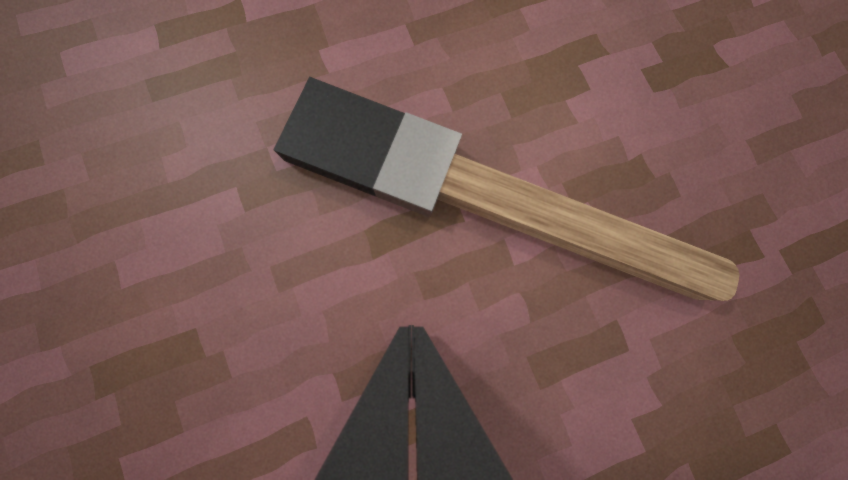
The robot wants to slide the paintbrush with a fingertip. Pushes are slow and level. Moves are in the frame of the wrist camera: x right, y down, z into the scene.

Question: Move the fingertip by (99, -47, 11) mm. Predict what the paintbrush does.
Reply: It slides, and turns counterclockwise by about 10° (seen from above).

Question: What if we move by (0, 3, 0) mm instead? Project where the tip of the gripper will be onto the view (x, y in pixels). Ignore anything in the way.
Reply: (411, 343)
